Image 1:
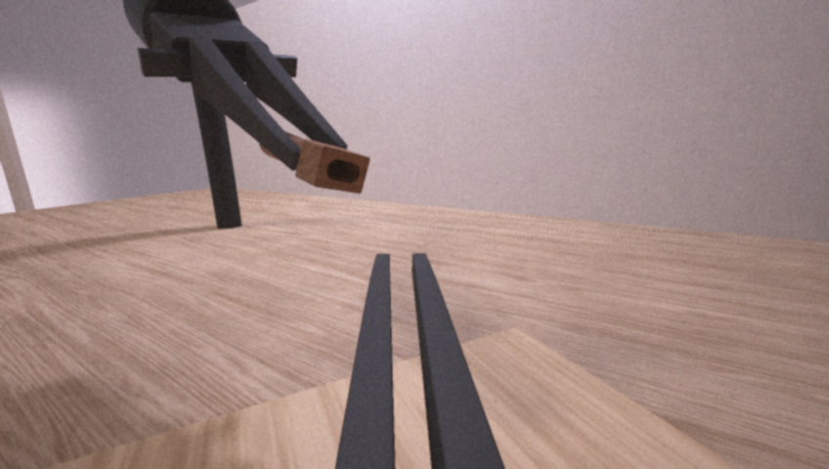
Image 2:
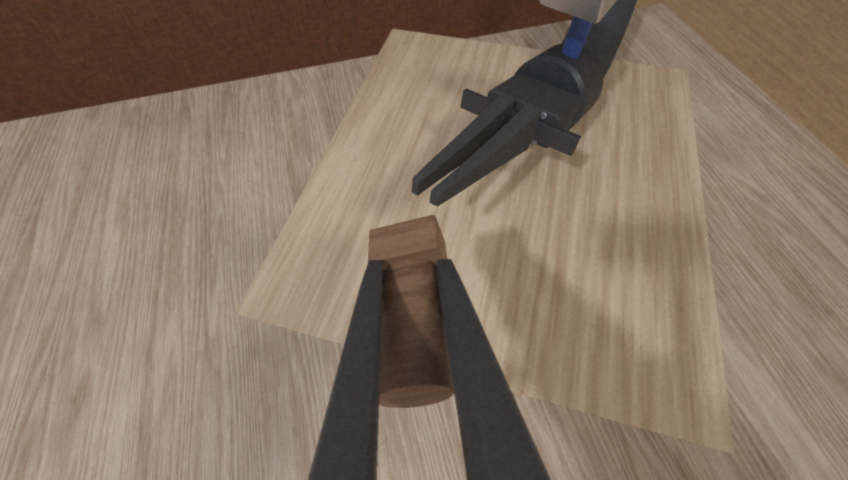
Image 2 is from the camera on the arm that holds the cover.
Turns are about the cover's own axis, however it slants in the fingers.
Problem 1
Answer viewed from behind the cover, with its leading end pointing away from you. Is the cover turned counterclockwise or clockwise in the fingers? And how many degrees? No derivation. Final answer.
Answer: 18.8° counterclockwise
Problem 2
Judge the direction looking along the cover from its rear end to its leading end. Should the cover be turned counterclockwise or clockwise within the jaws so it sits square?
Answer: Clockwise
